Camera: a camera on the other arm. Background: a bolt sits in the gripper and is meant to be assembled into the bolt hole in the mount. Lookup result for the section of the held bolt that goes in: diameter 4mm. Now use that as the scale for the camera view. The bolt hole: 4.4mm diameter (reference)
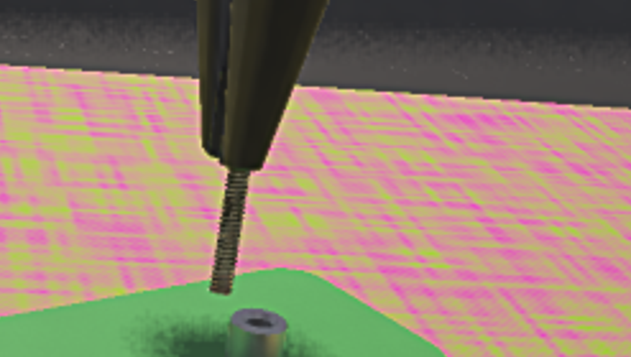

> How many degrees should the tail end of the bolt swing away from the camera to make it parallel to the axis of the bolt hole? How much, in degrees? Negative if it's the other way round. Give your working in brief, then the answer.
If it were straight, the bolt would be seen about 66° from end-on
It's seen about 77° from end-on
Its tail end leans 77 - 66 = 11° further from the camera, so its tip points nearer to the camera
Final answer: -11
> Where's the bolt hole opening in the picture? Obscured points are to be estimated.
(259, 319)
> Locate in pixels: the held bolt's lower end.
(220, 292)
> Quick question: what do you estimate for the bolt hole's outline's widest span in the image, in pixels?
27 px
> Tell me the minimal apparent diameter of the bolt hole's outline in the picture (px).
11 px
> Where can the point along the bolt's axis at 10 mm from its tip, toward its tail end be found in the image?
(229, 232)
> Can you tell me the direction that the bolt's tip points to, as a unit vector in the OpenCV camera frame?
[-0.14, 0.97, 0.21]
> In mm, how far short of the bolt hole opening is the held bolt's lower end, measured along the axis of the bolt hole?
4.6 mm
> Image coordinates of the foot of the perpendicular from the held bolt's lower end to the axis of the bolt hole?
(263, 294)
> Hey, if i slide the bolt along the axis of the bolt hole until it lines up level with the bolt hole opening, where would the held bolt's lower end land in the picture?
(216, 317)
